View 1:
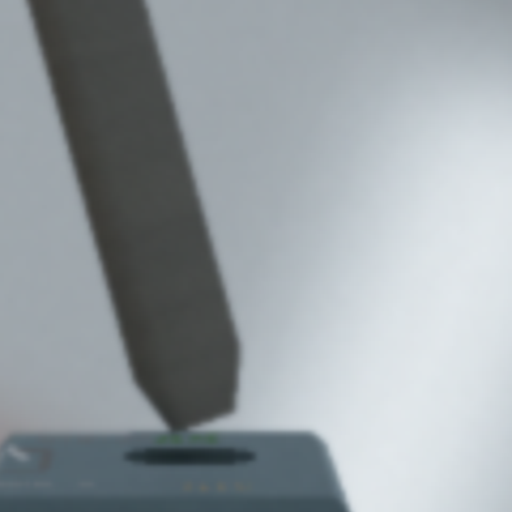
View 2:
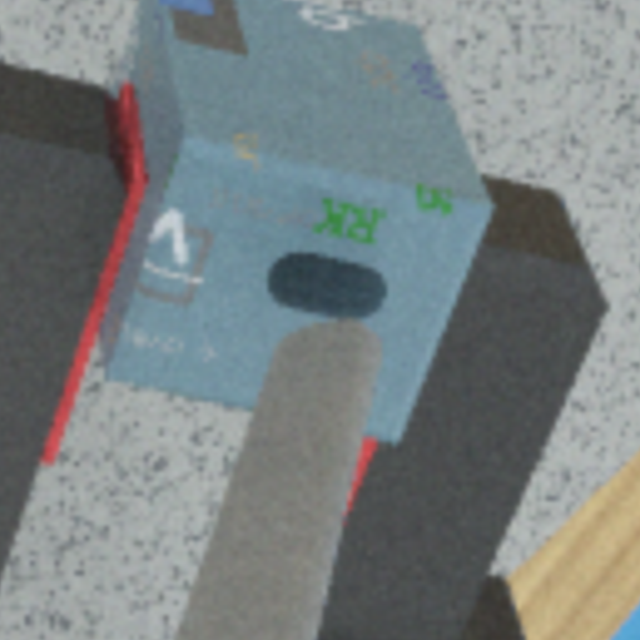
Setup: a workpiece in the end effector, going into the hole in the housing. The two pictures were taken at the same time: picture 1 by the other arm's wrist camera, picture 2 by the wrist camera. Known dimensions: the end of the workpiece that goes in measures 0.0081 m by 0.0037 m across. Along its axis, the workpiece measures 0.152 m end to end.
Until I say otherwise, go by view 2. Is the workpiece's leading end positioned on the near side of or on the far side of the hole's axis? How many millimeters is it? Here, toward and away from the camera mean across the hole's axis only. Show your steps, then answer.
View 2: leading end at (333, 334), hole at (326, 286)
View 1: leading end at (203, 421), hole at (189, 456)
Let g be the gap along the axis, d the offset away from view 2's camera, and s the offset to the right in view 2
s ≈ -0.5 mm
In view 2 it looks 3.6 mm out along the axis: 0.49 g + 0.87 d = 3.6
In view 1 it looks 2.3 mm out along the axis: 0.97 g - 0.19 d + 0.12 s = 2.3
Solving: g = 2.9 mm, d = 2.5 mm
Final answer: far side, 2.5 mm

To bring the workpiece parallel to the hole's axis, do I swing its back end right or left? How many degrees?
right, 11°

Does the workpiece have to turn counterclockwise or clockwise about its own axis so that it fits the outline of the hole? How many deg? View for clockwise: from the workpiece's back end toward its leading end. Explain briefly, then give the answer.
Across its leading end, its midline runs from (301, 338) to (365, 330)
Matched to the hole, that would run from (302, 324) to (364, 345)
So it's rolled about 28° counterclockwise
Final answer: clockwise, 28°

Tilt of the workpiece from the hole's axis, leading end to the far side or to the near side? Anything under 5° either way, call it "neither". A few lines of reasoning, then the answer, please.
Leading end at (333, 334)
30 mm back along its center line: (286, 496)
If it were straight, that would be at (394, 560)
The difference has a component of 78.5 px to the near side
At about 12.76 px/mm, that's 78.5 / 12.76 = 6.2 mm
Its back end leans asin(6.2 / 30) = 12° that way, so its leading end points to the far side
Final answer: far side
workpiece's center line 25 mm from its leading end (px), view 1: (103, 62)
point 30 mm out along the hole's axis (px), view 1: (189, 16)
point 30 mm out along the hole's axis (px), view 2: (386, 503)
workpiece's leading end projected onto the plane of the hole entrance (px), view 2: (328, 315)
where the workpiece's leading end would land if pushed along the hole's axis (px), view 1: (203, 464)

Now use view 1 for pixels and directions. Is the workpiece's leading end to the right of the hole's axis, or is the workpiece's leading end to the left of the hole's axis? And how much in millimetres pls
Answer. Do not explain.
right, 0.9 mm
